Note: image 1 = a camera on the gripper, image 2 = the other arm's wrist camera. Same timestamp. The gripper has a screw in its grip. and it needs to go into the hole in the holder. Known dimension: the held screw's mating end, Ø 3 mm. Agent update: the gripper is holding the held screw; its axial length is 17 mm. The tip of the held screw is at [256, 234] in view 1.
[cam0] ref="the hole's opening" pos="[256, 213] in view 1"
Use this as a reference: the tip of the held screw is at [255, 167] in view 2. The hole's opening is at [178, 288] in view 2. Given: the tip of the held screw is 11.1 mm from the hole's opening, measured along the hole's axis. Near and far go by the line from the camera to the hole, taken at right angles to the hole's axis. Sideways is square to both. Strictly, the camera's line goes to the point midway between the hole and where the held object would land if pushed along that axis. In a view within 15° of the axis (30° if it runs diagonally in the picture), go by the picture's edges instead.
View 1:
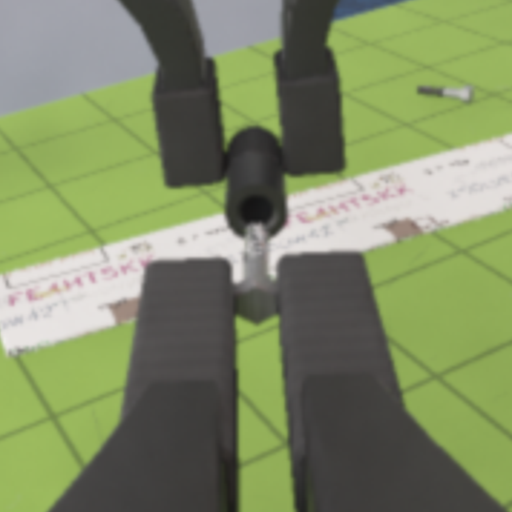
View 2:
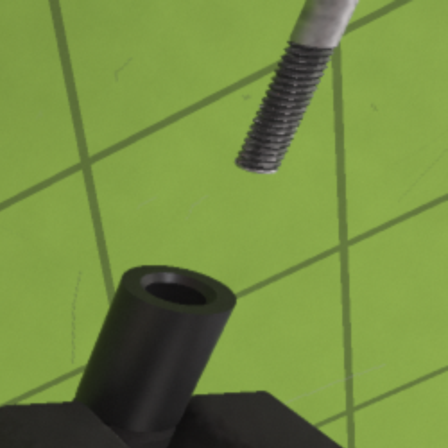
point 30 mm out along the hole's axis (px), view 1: [260, 330]
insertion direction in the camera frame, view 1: [0.01, -0.35, 0.94]

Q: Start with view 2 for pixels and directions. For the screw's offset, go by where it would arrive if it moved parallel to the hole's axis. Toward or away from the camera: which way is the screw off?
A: Toward the camera

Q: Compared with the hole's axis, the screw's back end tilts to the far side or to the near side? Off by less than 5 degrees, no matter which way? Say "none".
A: none
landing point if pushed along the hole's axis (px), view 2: [194, 302]
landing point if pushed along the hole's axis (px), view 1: [255, 197]
